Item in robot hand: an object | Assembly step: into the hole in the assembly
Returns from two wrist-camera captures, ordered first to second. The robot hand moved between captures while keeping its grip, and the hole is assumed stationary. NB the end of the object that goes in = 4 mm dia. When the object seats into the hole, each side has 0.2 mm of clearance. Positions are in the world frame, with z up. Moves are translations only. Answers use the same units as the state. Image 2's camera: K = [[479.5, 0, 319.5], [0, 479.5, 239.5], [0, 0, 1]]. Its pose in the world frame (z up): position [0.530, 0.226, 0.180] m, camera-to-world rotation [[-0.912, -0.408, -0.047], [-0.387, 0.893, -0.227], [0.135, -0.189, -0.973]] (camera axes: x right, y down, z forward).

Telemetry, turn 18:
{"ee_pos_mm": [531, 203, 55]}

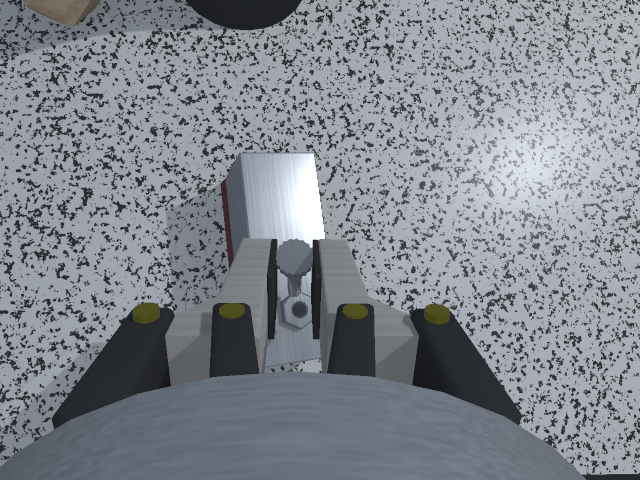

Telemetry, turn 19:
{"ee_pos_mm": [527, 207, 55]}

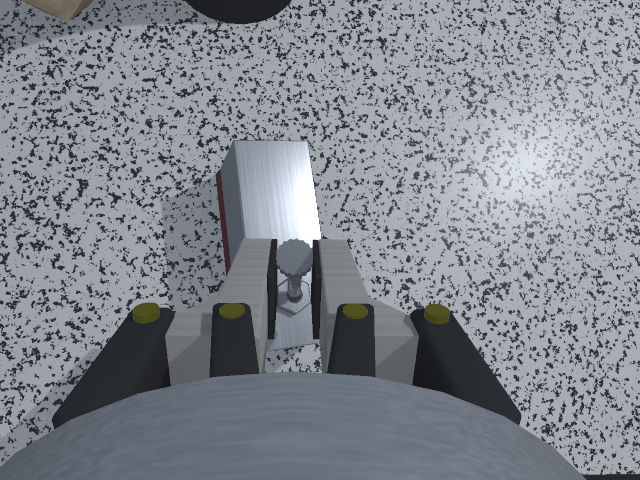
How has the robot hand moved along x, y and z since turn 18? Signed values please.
[-4, 4, 0]
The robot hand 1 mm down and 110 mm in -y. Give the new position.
[527, 97, 54]
